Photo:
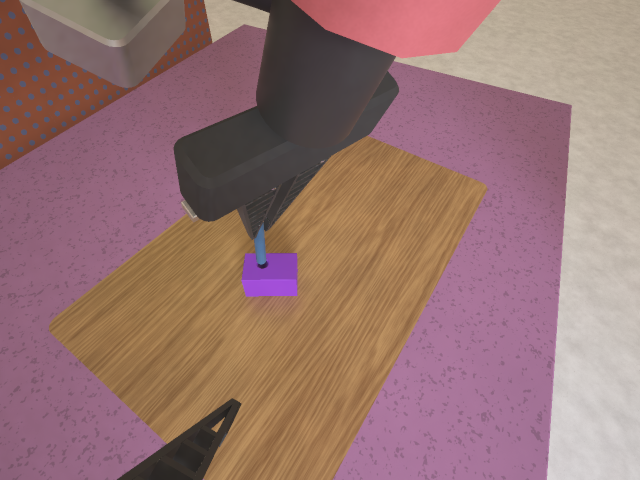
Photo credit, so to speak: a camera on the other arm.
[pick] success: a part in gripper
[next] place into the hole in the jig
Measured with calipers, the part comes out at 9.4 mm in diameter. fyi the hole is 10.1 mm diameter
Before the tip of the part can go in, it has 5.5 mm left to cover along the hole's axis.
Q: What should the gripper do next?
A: Swing the part's rear end 2.5 deg left and 5.2 deg away from the camera, pivoting on its tip. Shift the part 0.6 mm right. Then push it straight in.
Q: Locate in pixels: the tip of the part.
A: (261, 260)
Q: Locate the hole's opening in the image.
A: (262, 263)
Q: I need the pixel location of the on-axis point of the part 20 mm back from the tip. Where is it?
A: (260, 248)
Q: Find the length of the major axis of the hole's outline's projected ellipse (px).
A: 11
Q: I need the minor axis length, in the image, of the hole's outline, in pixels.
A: 9
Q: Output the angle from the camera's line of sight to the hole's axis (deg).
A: 34.8
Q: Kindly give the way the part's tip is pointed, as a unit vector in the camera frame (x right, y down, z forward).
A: [-0.09, 0.55, 0.83]
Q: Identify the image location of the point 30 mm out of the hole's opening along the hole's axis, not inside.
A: (259, 244)
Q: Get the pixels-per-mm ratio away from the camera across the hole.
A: 0.8
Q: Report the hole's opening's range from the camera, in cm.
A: 33.5 cm
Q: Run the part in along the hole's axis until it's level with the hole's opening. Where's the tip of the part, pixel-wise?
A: (262, 263)
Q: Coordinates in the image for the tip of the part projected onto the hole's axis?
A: (262, 260)
